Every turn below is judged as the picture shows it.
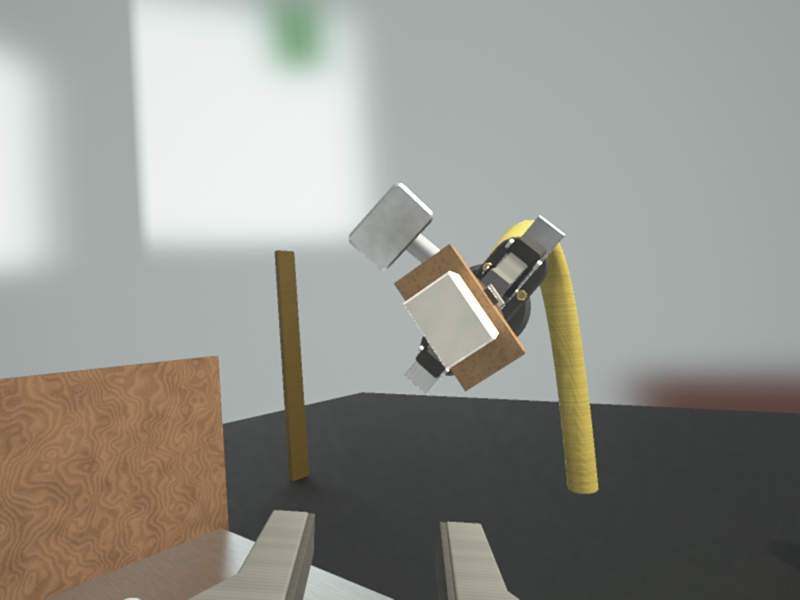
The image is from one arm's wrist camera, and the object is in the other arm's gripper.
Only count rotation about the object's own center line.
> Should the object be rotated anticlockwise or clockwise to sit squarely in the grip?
Anticlockwise
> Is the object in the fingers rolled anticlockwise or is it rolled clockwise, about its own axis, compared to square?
Clockwise
